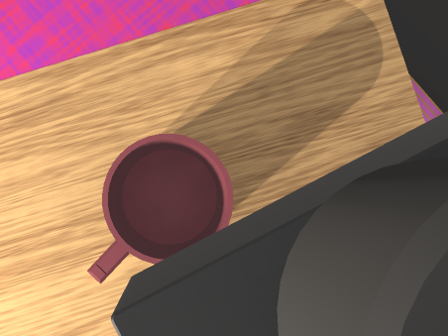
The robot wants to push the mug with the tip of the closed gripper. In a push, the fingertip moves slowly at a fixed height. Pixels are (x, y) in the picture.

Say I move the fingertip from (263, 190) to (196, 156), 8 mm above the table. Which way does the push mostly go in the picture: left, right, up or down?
left

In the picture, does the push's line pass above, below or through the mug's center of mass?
Above it

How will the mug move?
It slides, and turns counterclockwise by about 45° (seen from above).
